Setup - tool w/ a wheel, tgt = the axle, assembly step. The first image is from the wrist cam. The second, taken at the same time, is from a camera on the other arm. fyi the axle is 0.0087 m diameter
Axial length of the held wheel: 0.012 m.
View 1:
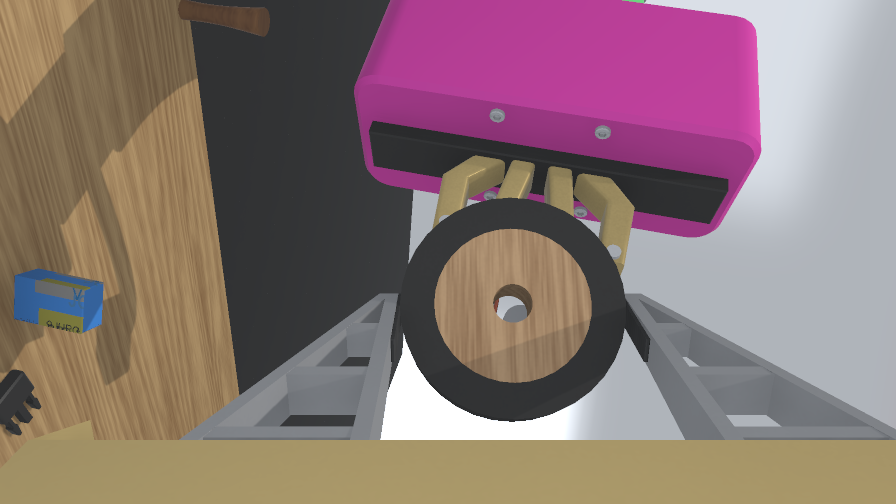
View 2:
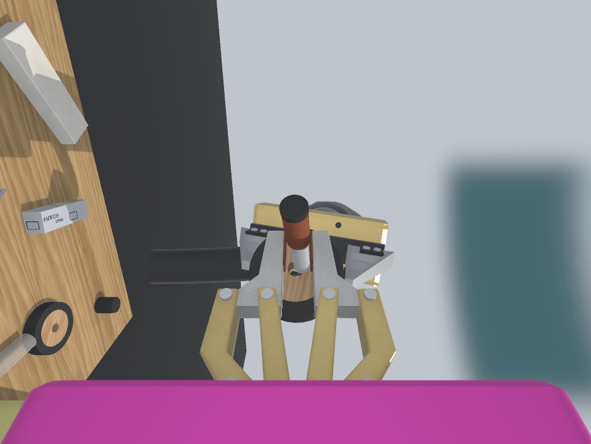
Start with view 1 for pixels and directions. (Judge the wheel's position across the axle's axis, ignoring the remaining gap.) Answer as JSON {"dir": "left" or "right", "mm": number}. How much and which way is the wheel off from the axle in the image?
{"dir": "left", "mm": 3.0}
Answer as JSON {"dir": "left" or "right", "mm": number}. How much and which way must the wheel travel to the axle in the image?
{"dir": "right", "mm": 3.0}
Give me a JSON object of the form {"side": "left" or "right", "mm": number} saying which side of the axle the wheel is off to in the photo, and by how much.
{"side": "left", "mm": 3.0}
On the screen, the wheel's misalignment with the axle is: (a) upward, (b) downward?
(a) upward
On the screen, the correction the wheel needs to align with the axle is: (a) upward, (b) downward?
(b) downward
